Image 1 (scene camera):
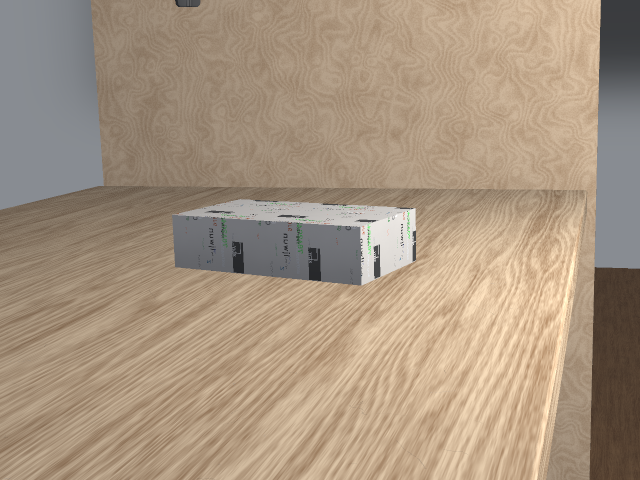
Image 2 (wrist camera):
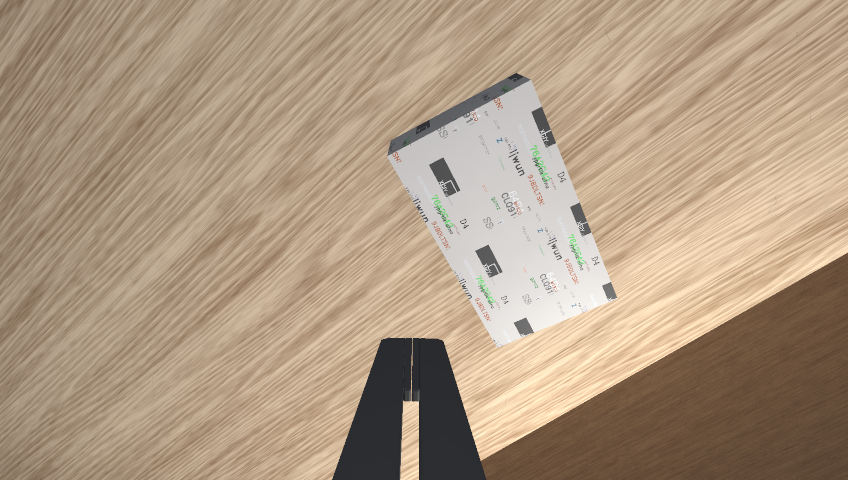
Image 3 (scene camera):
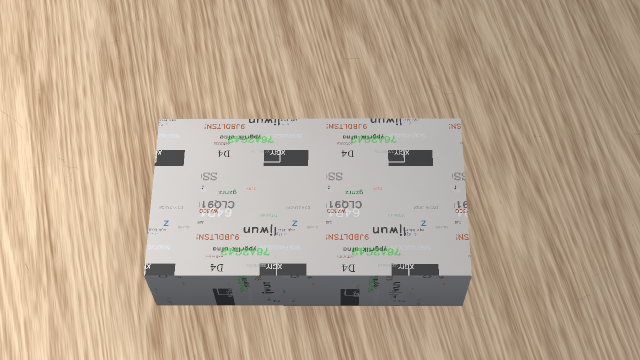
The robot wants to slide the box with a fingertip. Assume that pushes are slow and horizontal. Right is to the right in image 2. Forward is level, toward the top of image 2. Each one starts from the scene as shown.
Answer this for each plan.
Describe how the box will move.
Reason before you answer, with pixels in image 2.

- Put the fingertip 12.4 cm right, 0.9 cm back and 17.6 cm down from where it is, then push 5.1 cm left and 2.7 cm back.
Center of mass: [505, 220]
Path: [600, 181] to [521, 218]
Looking along the push, its line passes 0.1 cm left of the center of mass.
That leaves almost no lever to turn it.
Answer: It slides along with almost no turn.

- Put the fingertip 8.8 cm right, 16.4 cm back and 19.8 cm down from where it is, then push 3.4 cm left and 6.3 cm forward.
Center of mass: [505, 220]
Path: [518, 344] to [483, 283]
Looking along the push, its line passes 3.9 cm left of the center of mass.
Pushing on the left turns it clockwise.
Answer: It slides, and turns clockwise by about 15° (seen from above).

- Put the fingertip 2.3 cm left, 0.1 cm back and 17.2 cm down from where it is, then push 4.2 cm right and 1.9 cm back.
Center of mass: [505, 220]
Path: [379, 172] to [444, 199]
The line of the push goes through the center of mass.
The fingertip meets that side 52° from head-on, so it slides along it, and the force ends up left of the center of mass.
That turns it clockwise.
Answer: It slides, and turns clockwise by about 15° (seen from above).
